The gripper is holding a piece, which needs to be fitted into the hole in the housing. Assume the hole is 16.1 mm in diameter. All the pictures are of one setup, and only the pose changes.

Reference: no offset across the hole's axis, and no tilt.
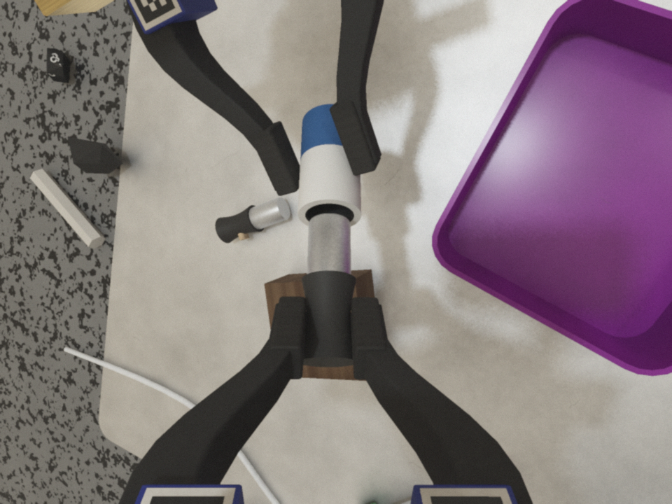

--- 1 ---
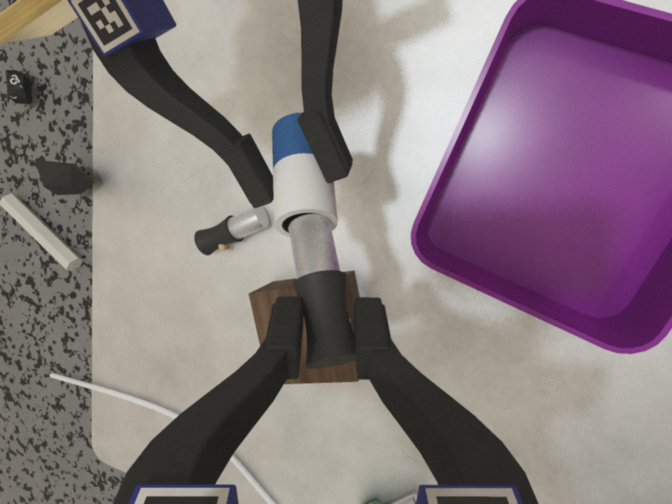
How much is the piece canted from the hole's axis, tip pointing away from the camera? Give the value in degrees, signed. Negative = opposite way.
0
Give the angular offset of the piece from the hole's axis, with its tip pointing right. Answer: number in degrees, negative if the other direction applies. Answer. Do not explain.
-6

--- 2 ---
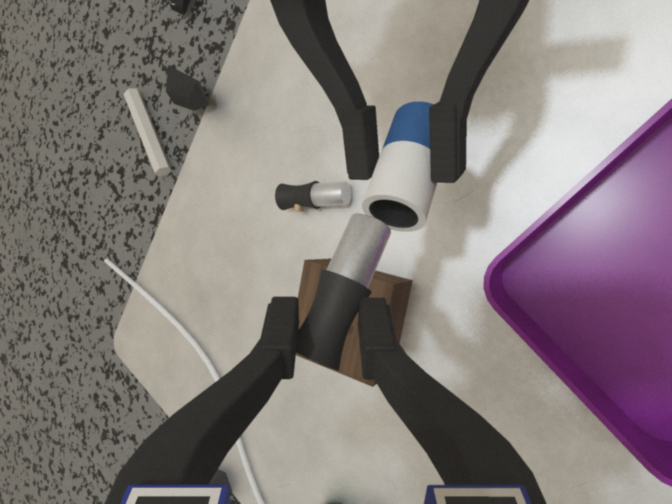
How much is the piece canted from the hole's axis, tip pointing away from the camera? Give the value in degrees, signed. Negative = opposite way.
-11
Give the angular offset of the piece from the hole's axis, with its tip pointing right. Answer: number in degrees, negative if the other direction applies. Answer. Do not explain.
5
